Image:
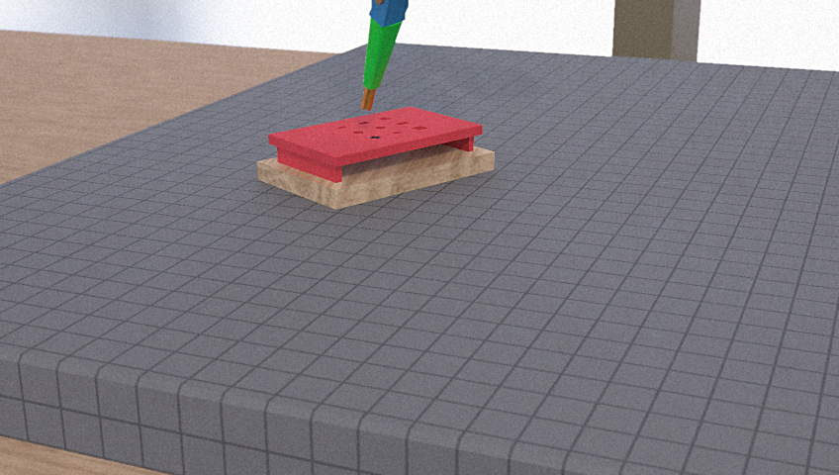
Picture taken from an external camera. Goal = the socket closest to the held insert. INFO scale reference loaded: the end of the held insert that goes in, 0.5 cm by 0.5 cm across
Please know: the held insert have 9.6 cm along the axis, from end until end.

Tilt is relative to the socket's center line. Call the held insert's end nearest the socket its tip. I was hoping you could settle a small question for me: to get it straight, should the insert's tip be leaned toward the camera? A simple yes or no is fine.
Yes
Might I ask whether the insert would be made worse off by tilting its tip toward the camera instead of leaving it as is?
No
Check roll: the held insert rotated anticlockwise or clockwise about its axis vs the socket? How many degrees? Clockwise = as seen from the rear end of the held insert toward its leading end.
Hard to tell from this view: probably between 31° clockwise and 10° anticlockwise. I'd look again from closer, or from another side.
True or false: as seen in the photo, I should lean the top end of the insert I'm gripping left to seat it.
True
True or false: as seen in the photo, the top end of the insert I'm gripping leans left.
False
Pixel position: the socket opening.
[375, 137]
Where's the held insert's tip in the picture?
[366, 107]
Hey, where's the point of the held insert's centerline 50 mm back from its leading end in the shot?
[388, 11]
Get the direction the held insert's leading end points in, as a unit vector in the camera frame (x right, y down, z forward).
[-0.21, 0.69, 0.69]
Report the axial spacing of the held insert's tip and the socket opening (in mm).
13.0 mm
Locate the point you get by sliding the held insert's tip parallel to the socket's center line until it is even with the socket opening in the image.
[366, 136]
